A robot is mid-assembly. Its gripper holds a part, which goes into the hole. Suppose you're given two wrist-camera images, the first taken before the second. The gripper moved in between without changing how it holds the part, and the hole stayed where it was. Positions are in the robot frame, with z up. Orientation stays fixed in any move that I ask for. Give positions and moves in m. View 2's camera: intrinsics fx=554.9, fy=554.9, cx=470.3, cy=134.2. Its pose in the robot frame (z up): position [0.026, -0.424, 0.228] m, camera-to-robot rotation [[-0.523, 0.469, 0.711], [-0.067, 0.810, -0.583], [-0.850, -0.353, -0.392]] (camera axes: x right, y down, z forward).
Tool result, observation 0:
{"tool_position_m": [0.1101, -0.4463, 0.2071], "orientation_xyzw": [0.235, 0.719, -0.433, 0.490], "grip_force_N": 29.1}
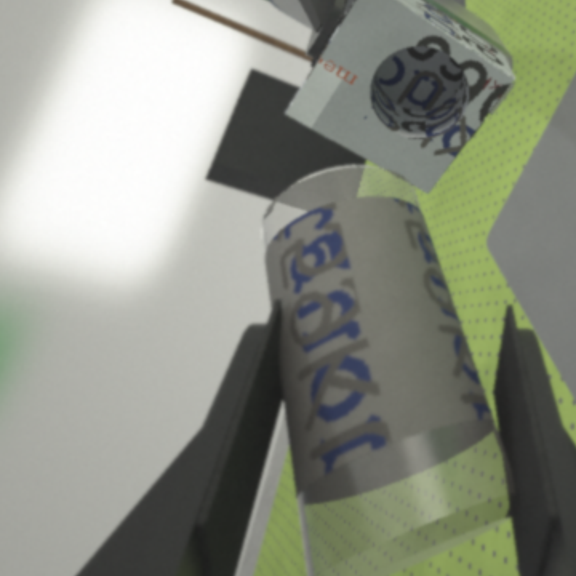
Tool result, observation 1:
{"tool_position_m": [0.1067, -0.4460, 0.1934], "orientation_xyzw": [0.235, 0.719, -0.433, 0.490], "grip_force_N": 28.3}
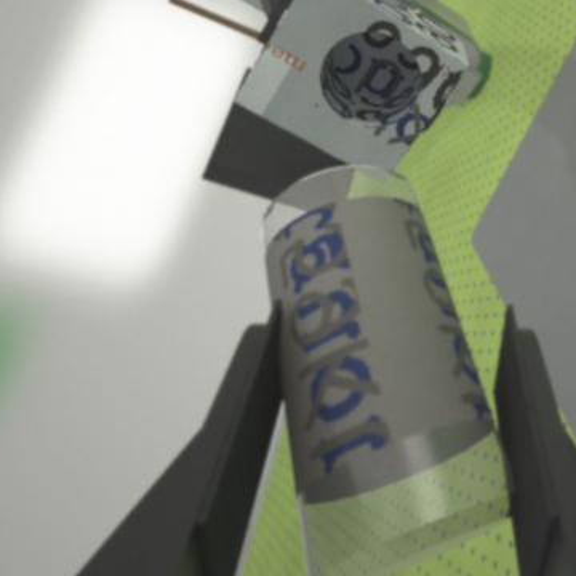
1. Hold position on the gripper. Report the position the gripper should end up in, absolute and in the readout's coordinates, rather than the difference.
[0.1067, -0.4460, 0.1934]

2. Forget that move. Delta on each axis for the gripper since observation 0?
[-0.0034, 0.0003, -0.0137]
